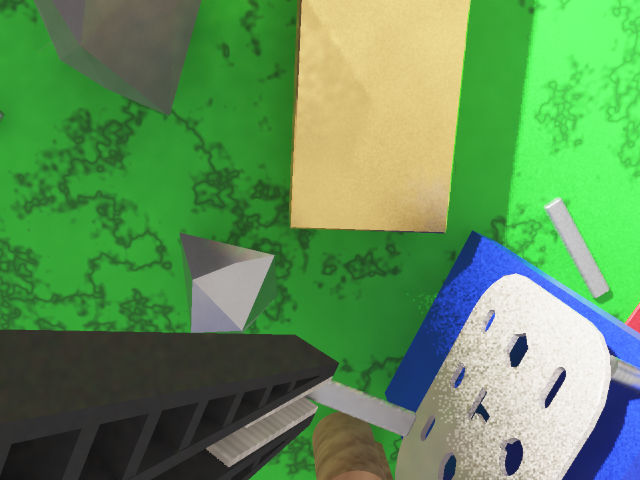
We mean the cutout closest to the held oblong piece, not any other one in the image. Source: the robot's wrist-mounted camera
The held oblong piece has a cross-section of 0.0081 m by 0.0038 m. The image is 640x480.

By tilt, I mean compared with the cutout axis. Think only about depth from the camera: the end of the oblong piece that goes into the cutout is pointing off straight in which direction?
Toward the camera
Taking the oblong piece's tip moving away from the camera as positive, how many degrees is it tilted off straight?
-4°
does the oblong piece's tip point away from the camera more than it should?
no
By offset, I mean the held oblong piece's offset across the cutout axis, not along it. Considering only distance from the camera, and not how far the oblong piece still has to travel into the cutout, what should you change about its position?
Move it farther from the camera
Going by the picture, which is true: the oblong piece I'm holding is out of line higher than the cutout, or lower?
lower
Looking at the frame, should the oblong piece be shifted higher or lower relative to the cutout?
Higher
